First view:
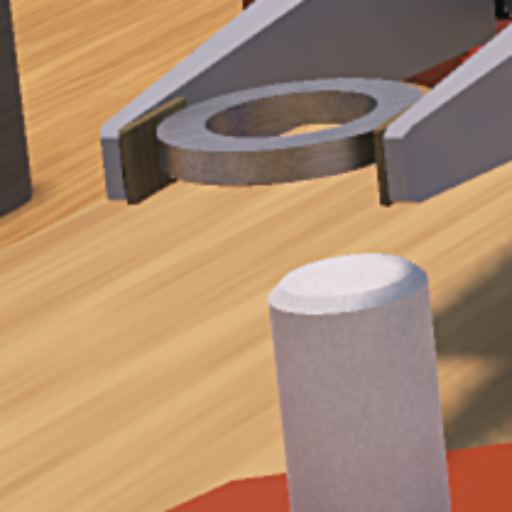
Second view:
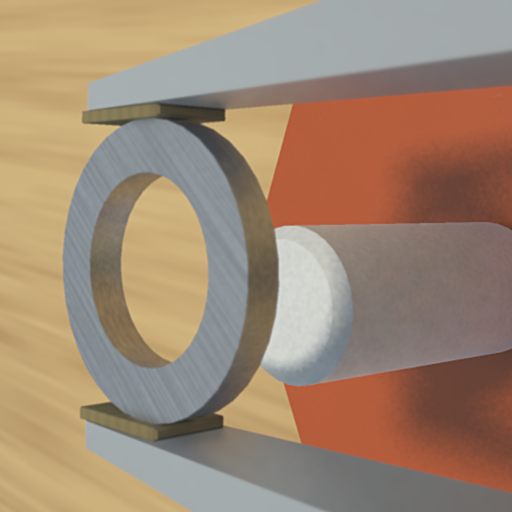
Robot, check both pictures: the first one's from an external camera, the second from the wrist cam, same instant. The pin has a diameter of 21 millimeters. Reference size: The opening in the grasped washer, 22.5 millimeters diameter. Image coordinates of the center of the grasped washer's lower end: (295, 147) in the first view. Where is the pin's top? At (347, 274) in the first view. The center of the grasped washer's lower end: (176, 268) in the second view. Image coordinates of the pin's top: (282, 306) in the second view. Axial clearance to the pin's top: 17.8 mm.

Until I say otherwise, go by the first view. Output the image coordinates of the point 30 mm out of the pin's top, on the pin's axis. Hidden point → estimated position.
(324, 60)
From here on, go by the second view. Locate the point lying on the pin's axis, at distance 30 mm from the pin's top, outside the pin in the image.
(89, 324)
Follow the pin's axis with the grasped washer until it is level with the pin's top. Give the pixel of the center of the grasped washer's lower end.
(283, 262)
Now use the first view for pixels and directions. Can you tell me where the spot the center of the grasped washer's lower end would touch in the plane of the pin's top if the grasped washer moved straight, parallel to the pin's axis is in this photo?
(308, 274)
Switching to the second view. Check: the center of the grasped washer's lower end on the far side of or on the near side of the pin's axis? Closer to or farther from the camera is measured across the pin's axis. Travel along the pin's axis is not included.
near side
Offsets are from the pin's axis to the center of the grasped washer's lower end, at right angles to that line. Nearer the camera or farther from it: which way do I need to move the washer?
Farther from it.
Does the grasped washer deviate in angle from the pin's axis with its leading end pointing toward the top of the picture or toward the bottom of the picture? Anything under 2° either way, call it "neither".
neither
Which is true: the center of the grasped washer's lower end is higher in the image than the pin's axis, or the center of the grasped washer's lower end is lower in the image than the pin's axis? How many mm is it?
higher, 5.6 mm
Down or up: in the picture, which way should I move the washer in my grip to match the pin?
down
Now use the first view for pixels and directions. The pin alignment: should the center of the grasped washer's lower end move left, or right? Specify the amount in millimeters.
right, 4.9 mm
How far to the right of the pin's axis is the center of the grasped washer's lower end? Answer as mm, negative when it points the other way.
-4.9
